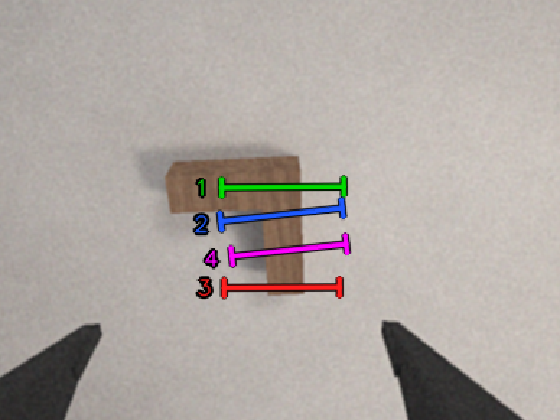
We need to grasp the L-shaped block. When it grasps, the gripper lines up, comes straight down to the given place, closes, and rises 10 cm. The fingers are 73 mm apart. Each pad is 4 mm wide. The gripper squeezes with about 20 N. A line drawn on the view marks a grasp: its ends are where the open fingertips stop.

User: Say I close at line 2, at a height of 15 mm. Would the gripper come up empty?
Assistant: No
